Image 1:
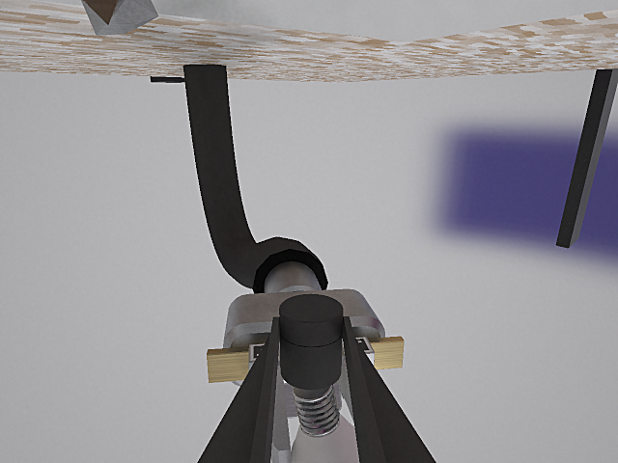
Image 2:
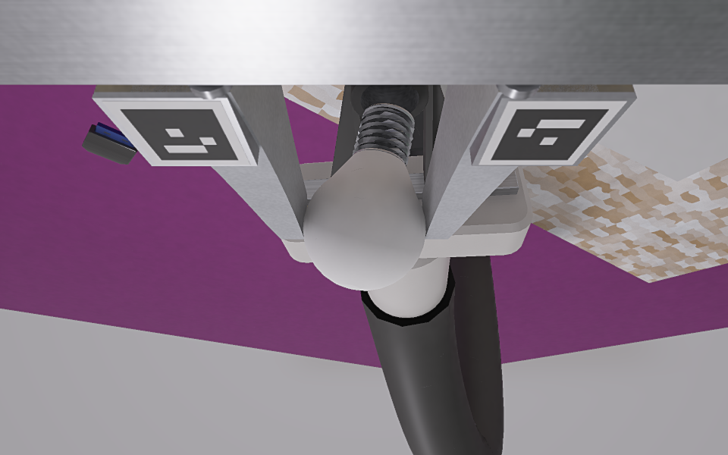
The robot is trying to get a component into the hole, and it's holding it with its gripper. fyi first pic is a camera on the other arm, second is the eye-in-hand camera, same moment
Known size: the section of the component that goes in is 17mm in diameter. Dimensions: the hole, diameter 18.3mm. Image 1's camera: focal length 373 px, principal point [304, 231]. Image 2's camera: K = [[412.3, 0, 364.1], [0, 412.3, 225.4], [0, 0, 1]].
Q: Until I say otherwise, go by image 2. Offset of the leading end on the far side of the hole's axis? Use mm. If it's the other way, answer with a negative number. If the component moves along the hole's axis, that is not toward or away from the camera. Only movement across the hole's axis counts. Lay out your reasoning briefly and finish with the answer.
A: Leading end at [388, 119], hole at [389, 100]
Gap along the axis ≈ 5.5 mm
Pushed straight in, it lands at [388, 105]
Its miss has a component of 4.3 px away from the camera
Scale that way ≈ 2.14 px/mm
Offset = 4.3 / 2.14 = 2.0 mm
=> 2.0
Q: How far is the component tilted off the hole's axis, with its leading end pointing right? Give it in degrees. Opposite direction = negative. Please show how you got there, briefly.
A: Leading end at [388, 119]
50 mm back along its center line: [354, 271]
If it were straight, that would be at [393, 273]
The difference has a component of 38.8 px left
At about 3.76 px/mm, that's 38.8 / 3.76 = 10.3 mm
Its back end leans asin(10.3 / 50) = 12° that way, so its leading end points right
=> 12
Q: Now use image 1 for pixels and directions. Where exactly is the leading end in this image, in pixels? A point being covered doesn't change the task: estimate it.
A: [312, 385]
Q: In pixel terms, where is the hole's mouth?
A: [310, 370]
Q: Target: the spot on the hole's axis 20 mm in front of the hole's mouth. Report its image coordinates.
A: [310, 412]
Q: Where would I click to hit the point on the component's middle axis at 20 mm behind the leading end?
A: [321, 427]
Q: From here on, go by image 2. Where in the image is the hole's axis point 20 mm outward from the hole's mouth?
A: [391, 154]
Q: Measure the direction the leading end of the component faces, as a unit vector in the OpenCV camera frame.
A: [0.20, -0.91, 0.36]
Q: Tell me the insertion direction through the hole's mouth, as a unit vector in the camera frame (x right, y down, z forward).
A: [0.00, -0.92, 0.40]
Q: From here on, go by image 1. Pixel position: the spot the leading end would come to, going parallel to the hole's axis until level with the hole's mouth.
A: [312, 373]
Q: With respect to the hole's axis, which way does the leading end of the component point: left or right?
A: Left
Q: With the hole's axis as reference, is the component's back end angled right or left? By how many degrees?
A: 12° right
